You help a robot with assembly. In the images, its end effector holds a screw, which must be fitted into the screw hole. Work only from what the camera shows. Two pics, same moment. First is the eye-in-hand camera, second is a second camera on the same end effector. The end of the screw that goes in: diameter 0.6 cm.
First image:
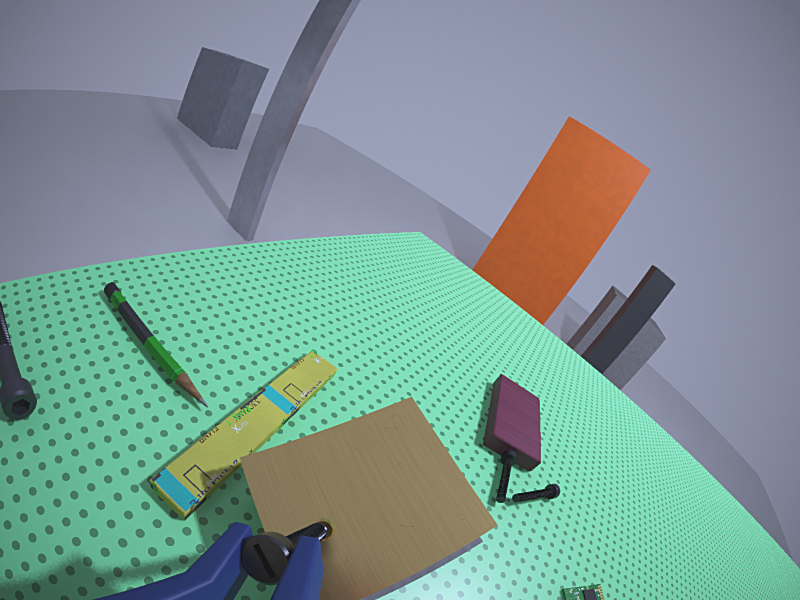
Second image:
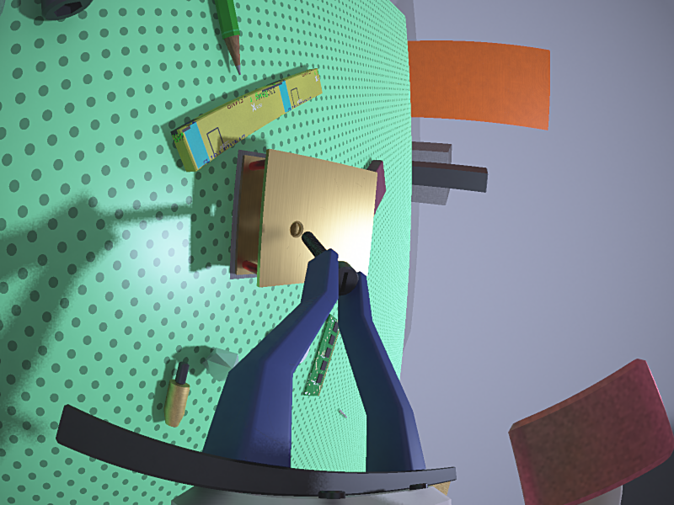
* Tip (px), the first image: (318, 531)
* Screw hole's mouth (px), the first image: (322, 529)
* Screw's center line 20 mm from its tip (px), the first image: (299, 542)
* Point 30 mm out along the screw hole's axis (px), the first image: (314, 508)
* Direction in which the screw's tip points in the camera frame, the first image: [0.04, 0.44, 0.90]
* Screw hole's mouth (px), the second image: (296, 229)
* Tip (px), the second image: (307, 236)
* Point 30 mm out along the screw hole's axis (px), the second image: (337, 236)
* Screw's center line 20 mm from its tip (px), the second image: (321, 254)
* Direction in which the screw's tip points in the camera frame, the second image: [-0.37, -0.41, 0.83]
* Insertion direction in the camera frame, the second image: [-0.67, -0.17, 0.72]
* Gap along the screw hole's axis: 11.2 mm
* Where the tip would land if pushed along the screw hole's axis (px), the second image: (293, 234)
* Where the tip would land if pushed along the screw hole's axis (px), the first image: (321, 537)
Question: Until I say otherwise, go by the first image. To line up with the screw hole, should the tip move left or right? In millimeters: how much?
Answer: 0.2 mm right
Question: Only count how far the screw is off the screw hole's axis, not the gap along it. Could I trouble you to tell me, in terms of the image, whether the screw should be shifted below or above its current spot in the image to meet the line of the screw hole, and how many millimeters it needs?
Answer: Above, 2.9 mm
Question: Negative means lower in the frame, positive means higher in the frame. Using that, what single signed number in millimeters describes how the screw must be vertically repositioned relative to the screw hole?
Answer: +2.9 mm
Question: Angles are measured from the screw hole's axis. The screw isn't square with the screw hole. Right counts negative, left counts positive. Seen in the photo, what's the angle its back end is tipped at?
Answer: 9°
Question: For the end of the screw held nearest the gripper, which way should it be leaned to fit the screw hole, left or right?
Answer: right
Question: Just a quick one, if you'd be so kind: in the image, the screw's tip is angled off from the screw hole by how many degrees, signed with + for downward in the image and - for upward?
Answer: -21°
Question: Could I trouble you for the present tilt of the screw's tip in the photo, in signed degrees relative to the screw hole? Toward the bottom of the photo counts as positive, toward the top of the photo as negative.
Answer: -21°
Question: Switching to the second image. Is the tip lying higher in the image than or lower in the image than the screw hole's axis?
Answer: Lower
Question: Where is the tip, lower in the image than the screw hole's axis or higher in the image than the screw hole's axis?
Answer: Lower
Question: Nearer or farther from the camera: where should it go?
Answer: farther
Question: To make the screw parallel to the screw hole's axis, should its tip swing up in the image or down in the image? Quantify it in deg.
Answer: 16° down
